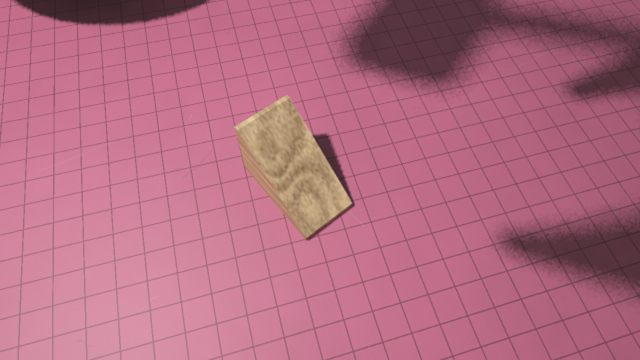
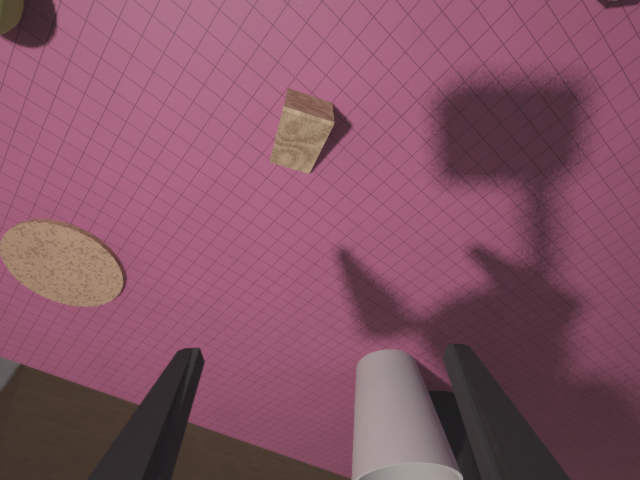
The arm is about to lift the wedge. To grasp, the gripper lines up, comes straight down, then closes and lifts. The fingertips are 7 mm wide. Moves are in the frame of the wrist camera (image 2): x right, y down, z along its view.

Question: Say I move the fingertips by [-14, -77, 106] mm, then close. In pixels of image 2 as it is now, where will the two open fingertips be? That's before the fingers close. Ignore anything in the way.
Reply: [236, 168] and [358, 166]

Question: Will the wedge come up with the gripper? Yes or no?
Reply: No
